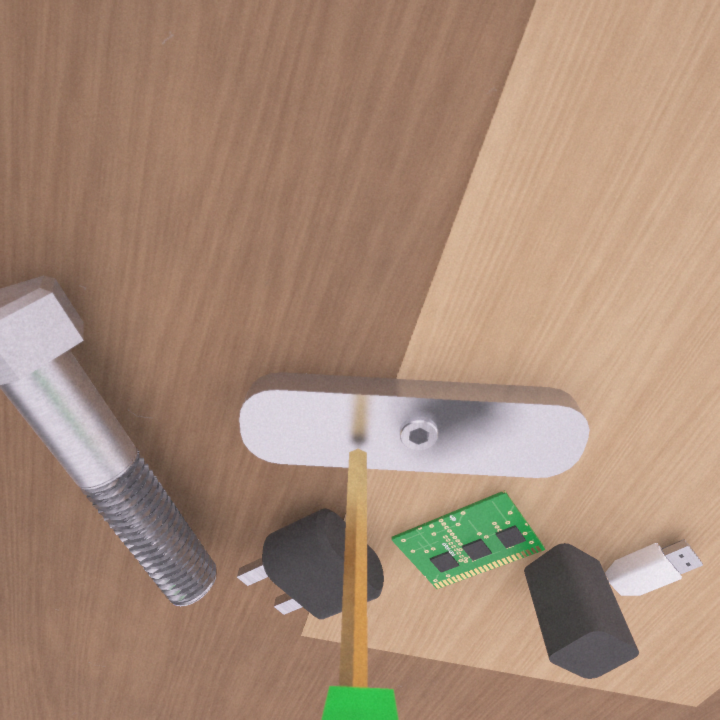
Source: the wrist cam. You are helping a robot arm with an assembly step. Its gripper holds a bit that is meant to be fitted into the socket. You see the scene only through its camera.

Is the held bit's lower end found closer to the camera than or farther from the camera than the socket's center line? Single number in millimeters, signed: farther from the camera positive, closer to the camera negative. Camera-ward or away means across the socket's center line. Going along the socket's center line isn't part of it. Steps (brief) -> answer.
Tip at (357, 455), socket at (418, 436)
Gap along the axis ≈ 1.4 mm
Pushed straight in, it lands at (358, 452)
Its miss has a component of 14.8 px farther from the camera
Scale that way ≈ 2.49 px/mm
Offset = 14.8 / 2.49 = 5.9 mm
Final answer: +5.9
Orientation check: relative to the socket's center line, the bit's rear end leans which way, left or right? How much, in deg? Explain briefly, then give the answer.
Tip at (357, 455)
50 mm back along its center line: (354, 604)
If it were straight, that would be at (350, 605)
The difference has a component of 4.0 px right
At about 4.42 px/mm, that's 4.0 / 4.42 = 0.9 mm
Its rear end leans asin(0.9 / 50) = 1° that way, so its tip points left
Final answer: 1 deg right
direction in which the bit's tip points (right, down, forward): [0.01, -0.51, 0.86]
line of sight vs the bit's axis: 41 deg
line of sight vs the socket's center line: 40 deg
